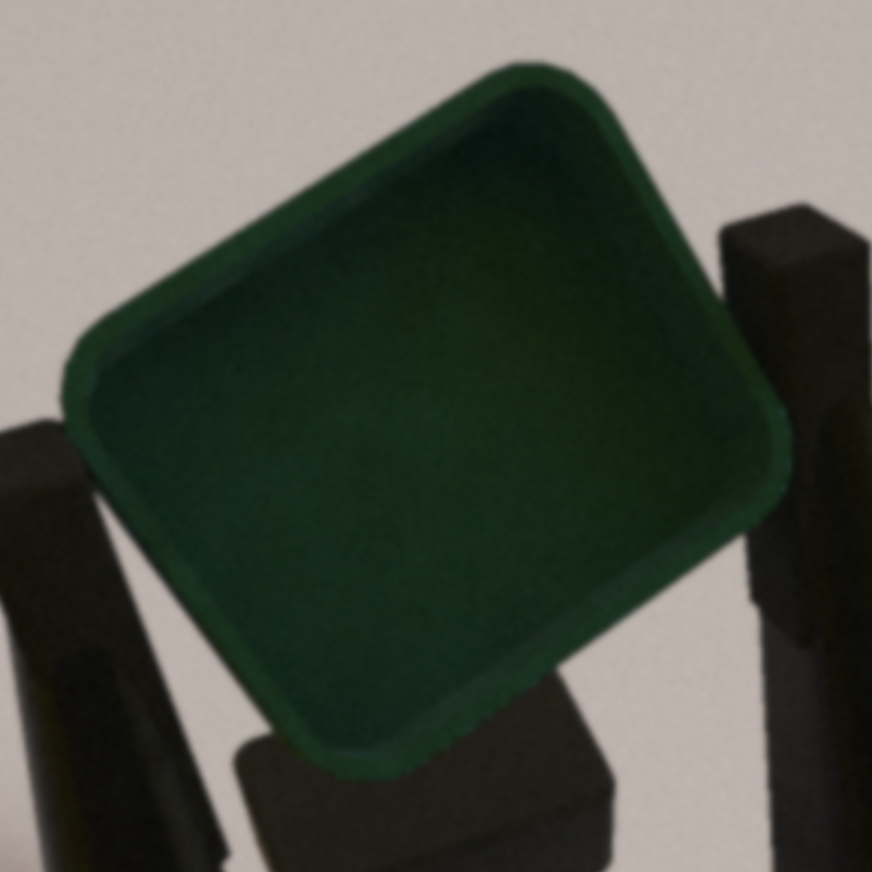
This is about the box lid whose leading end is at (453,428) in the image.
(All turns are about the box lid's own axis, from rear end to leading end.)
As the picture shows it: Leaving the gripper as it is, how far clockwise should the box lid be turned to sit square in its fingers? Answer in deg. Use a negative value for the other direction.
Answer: 15.7
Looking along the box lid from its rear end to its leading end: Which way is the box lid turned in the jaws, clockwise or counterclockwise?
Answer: Clockwise
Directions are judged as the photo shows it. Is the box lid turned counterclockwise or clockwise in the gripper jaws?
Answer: Counterclockwise
